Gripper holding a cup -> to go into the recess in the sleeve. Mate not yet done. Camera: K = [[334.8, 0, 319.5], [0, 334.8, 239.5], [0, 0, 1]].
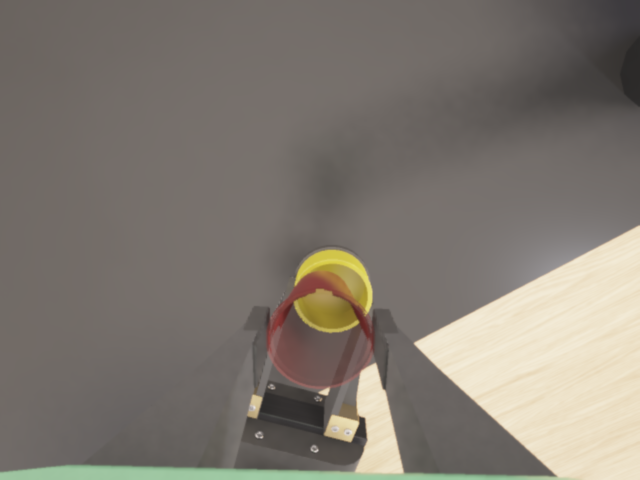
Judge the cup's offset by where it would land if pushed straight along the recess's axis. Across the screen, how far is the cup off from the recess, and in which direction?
5.8 mm to the left
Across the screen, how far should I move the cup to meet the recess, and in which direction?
5.8 mm to the right
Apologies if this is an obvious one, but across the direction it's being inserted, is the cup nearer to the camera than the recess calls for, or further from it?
nearer
